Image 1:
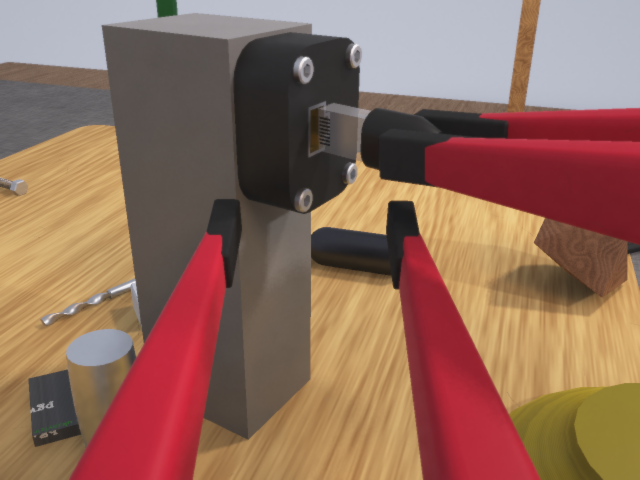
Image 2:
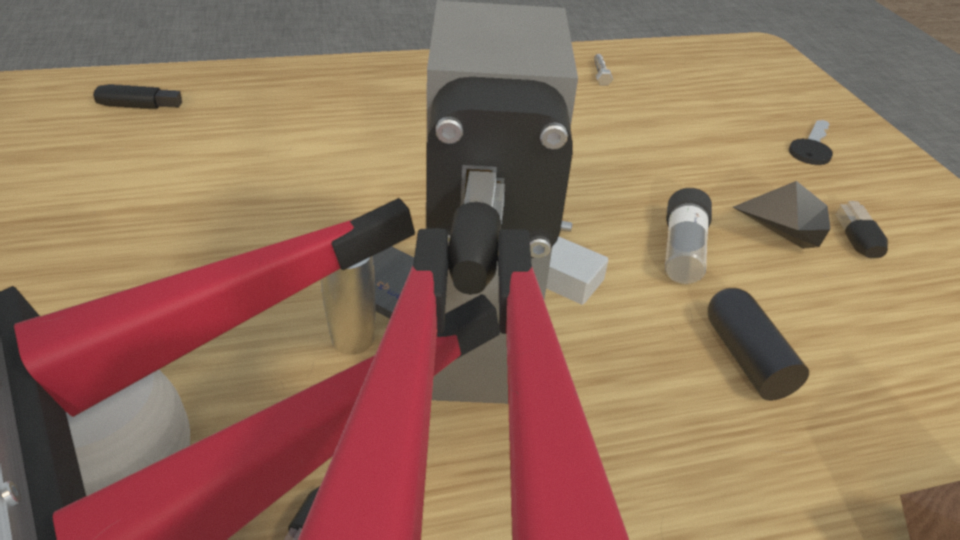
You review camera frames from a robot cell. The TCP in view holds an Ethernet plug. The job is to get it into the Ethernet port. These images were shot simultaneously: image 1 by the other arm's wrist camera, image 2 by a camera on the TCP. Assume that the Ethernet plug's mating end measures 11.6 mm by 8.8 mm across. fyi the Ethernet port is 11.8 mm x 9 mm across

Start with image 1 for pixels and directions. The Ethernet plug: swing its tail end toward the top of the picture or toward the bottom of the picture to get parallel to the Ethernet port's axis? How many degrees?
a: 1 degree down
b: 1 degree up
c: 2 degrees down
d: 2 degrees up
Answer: d
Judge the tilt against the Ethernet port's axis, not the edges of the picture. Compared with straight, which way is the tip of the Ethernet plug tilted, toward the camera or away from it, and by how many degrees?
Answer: Away from the camera, 4°
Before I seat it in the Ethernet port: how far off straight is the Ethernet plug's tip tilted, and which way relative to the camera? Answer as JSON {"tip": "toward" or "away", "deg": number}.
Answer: {"tip": "away", "deg": 4}
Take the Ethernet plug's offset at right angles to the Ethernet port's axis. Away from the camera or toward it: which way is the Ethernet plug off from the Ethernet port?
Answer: away
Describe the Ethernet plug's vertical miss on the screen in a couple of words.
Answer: Too far up
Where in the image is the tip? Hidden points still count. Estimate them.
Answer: [325, 126]
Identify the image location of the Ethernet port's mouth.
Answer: [316, 129]
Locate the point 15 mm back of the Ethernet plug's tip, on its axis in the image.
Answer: [372, 137]
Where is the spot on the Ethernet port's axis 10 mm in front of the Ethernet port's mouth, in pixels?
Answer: [349, 135]
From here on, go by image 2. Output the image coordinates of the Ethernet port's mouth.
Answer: [478, 188]
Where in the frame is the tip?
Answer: [482, 190]
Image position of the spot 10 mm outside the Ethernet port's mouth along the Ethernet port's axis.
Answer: [477, 211]
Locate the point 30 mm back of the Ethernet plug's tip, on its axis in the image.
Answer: [471, 267]
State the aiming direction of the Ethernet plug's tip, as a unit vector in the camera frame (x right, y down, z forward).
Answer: [0.09, -0.67, 0.74]
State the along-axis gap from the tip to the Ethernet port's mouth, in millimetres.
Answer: 1.9 mm
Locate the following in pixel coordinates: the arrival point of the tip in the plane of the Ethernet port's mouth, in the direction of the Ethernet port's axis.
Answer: [482, 186]
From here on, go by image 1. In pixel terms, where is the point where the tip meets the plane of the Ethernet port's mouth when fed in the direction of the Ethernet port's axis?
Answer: [319, 125]
